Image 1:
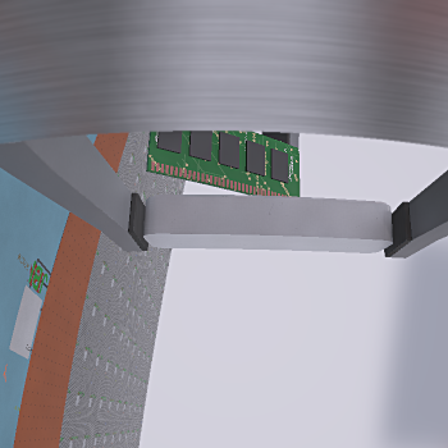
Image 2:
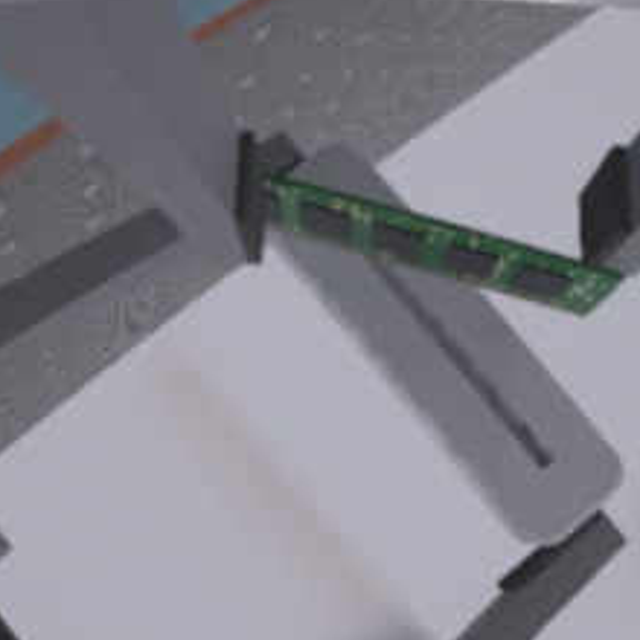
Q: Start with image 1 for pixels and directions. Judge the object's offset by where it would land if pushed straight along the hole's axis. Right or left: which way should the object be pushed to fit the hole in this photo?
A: It should be pushed to the right.
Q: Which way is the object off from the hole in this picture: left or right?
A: left
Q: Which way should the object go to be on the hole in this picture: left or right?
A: right
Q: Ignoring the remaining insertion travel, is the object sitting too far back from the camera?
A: Yes.
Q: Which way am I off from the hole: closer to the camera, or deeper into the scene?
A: Deeper into the scene.
